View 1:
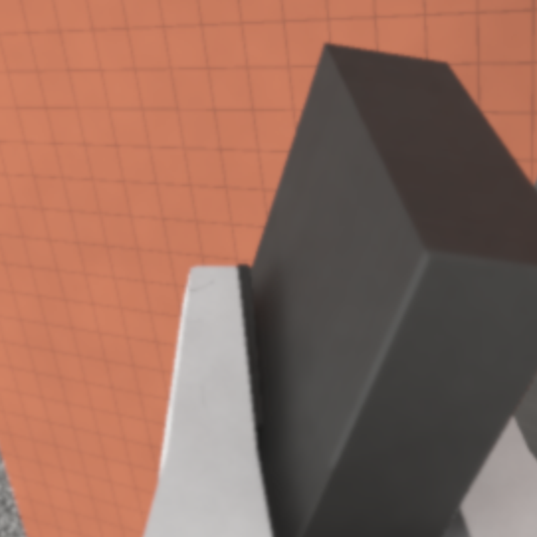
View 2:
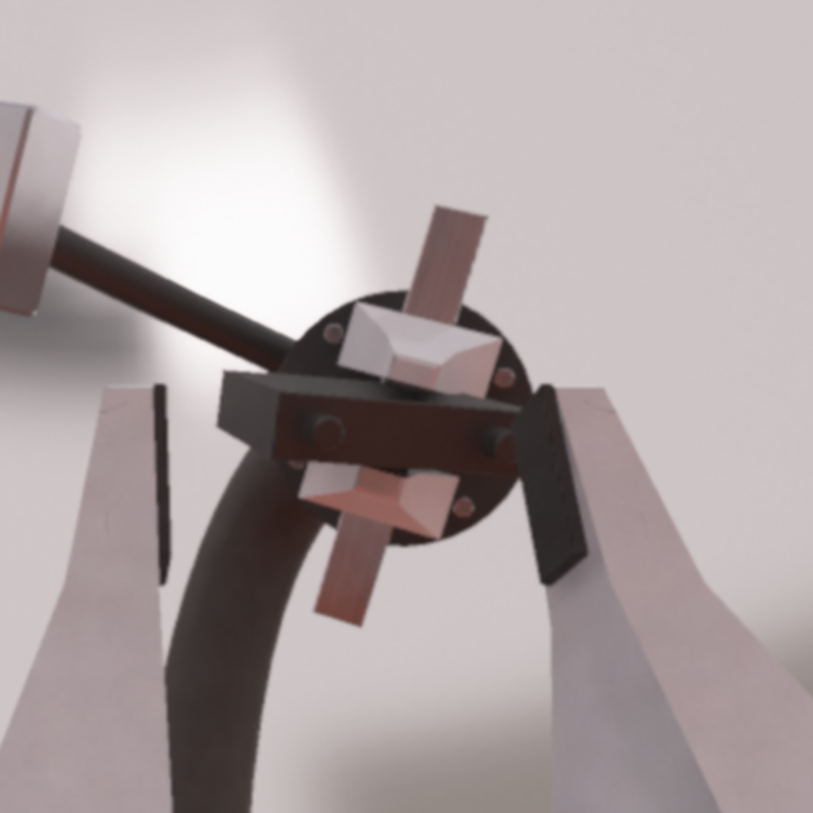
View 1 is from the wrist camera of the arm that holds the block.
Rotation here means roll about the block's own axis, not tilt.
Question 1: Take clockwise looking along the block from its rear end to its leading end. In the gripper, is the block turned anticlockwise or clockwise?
Clockwise

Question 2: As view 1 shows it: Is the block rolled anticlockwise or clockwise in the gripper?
Clockwise

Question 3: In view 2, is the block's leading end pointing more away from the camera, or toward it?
Toward
